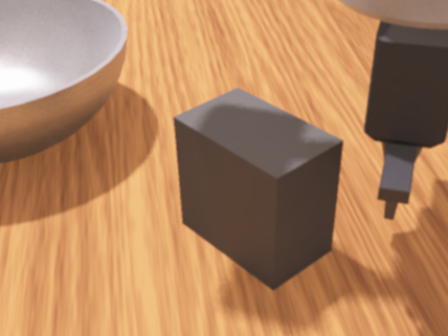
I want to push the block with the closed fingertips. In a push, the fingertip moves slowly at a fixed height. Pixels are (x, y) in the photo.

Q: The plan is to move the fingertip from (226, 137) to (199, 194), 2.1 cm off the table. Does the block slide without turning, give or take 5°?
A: No.

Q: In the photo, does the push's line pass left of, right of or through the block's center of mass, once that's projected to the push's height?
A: Left of it
